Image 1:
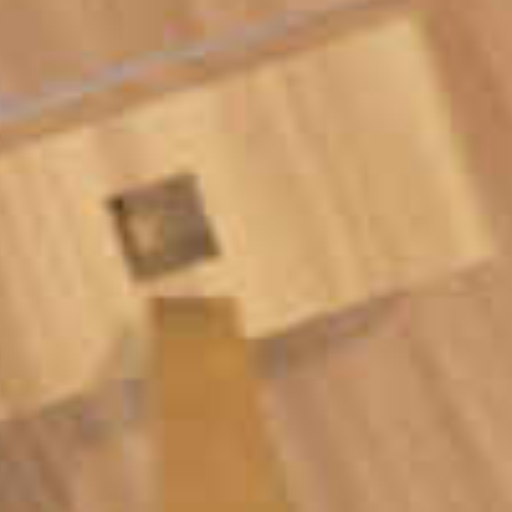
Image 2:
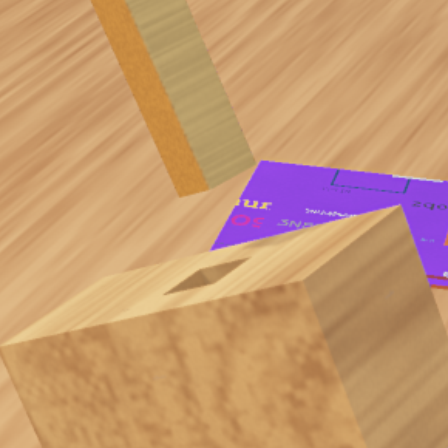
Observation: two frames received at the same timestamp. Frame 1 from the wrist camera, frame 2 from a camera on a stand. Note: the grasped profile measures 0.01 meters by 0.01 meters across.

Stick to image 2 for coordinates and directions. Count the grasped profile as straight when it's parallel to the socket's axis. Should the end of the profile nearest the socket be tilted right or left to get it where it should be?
left

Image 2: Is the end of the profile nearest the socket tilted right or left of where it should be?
right

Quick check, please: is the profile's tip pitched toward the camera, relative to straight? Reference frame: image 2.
Yes

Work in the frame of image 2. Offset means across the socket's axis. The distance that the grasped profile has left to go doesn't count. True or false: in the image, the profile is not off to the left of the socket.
True

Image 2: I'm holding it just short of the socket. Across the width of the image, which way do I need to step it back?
To the left.

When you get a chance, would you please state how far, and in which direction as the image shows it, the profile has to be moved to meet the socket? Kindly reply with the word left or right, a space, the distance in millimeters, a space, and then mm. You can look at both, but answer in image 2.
left 7.0 mm

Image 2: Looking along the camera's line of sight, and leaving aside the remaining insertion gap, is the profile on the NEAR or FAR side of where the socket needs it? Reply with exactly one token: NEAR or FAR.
FAR

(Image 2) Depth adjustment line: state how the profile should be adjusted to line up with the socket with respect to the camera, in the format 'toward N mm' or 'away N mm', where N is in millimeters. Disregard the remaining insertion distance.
toward 8.5 mm

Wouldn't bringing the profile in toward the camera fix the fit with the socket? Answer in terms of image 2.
Yes
